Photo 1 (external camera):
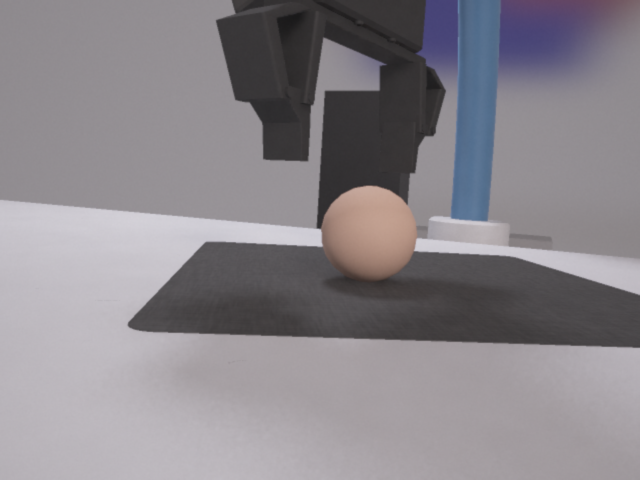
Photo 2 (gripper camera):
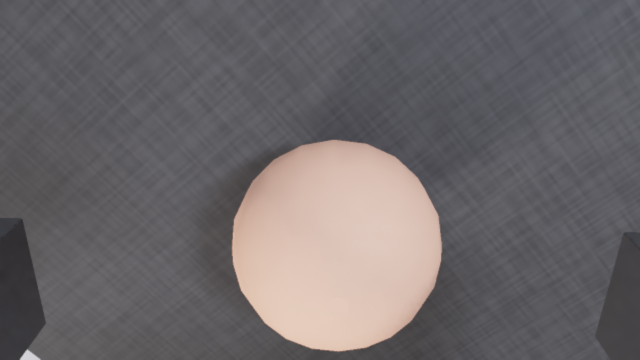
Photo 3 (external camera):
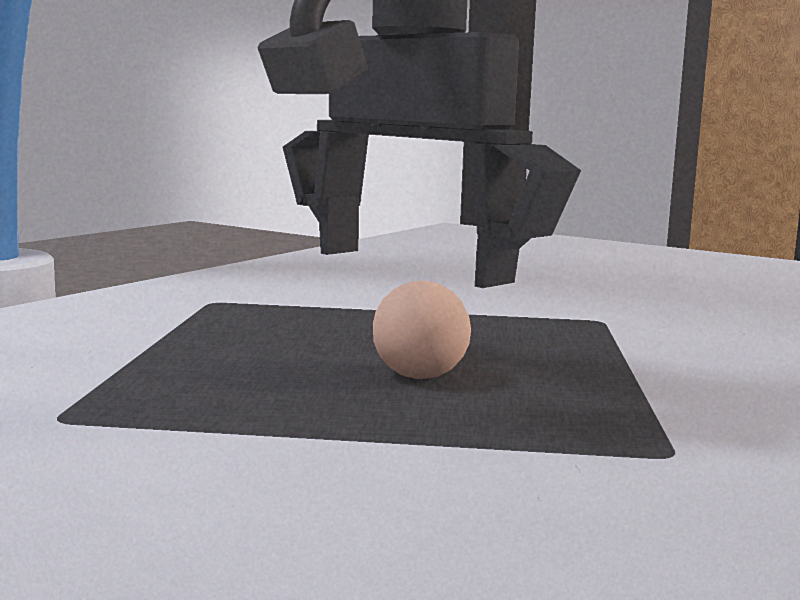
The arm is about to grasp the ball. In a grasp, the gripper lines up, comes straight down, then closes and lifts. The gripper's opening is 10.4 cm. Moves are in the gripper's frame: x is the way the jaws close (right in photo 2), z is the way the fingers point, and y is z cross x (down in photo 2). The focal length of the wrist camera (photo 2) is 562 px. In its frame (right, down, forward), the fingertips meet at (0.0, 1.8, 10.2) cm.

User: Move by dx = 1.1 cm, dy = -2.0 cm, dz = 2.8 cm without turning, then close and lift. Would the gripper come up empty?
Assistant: Yes.

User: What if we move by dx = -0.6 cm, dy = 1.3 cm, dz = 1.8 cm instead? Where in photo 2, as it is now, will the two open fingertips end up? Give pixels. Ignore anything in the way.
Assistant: (57, 278) and (530, 289)
